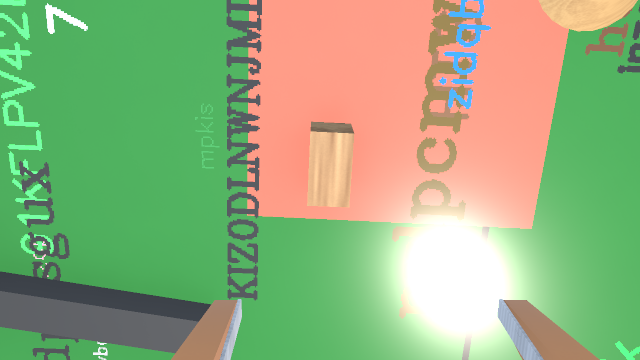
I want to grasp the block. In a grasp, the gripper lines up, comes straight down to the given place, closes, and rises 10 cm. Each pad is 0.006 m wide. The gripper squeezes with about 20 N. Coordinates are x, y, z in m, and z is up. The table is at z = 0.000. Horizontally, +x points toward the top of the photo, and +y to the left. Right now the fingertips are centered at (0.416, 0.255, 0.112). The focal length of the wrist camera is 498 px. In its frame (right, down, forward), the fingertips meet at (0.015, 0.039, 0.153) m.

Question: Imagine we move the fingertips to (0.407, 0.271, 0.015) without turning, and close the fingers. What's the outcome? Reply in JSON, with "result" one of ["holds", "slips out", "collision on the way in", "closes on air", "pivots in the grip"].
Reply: {"result": "closes on air"}

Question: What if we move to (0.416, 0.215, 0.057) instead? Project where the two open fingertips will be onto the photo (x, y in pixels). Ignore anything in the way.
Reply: (358, 235) and (548, 235)

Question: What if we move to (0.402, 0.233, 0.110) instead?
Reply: (311, 340) and (557, 340)

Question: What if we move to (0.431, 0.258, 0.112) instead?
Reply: (229, 264) and (493, 264)

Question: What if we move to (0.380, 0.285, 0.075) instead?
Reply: (184, 337) and (381, 337)

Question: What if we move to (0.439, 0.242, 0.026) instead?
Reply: (295, 164) and (466, 164)

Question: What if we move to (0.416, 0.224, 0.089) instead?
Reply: (338, 272) and (562, 272)

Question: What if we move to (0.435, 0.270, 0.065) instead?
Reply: (218, 199) and (421, 199)

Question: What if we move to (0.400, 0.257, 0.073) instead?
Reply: (253, 289) and (454, 289)
